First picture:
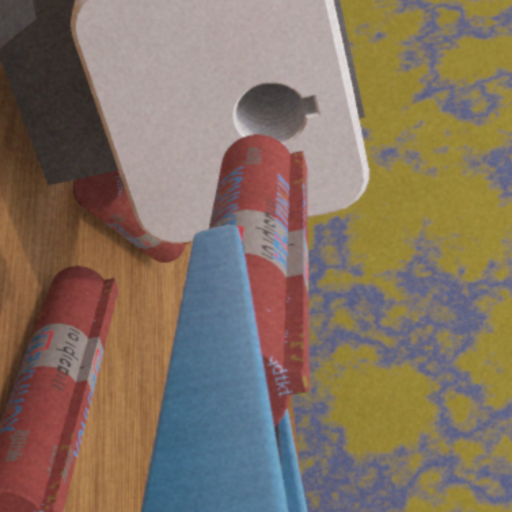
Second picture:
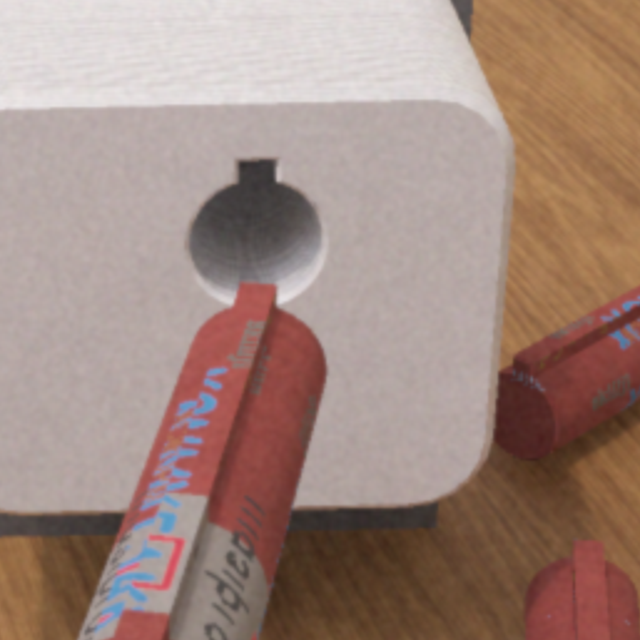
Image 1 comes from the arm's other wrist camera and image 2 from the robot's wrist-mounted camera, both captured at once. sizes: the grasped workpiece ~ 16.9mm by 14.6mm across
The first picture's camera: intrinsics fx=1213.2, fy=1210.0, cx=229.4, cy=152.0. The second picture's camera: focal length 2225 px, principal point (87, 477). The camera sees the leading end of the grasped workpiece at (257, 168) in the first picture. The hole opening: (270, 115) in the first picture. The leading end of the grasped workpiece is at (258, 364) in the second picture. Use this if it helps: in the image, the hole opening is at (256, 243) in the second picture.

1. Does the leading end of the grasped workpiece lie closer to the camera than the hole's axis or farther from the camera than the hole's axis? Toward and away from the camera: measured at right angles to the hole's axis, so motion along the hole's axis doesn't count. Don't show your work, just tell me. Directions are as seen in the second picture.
Farther
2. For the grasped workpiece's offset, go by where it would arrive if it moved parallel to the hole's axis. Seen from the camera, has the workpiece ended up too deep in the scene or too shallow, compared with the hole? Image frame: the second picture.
Too deep
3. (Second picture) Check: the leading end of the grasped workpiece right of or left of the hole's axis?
Left
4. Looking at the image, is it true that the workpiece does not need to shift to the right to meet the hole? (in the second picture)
No
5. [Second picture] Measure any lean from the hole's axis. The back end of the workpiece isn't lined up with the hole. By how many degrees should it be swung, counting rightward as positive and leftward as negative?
+13°
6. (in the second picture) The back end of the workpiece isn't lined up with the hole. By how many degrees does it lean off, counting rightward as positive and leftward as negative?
-13°
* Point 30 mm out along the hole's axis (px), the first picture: (276, 190)
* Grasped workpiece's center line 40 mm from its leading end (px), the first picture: (249, 246)
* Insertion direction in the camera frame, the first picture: [-0.01, -0.51, 0.86]
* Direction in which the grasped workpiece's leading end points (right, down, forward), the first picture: [0.06, -0.31, 0.95]
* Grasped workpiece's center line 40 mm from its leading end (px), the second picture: (190, 574)
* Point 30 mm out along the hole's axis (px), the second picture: (277, 368)
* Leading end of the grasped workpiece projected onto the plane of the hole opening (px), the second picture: (243, 269)
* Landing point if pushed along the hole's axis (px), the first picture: (254, 112)
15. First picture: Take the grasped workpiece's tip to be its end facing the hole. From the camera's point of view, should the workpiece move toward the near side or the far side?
Toward the far side.
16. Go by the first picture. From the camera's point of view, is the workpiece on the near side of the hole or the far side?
The near side.
